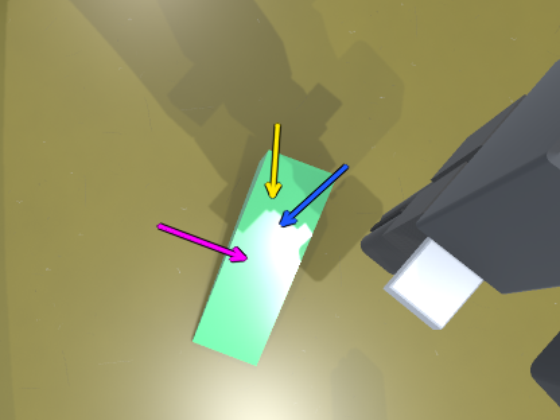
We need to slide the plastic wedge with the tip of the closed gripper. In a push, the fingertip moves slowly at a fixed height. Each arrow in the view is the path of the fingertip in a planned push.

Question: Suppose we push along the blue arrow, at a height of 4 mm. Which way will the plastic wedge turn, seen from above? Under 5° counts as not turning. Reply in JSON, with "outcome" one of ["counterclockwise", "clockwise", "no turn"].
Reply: {"outcome": "no turn"}
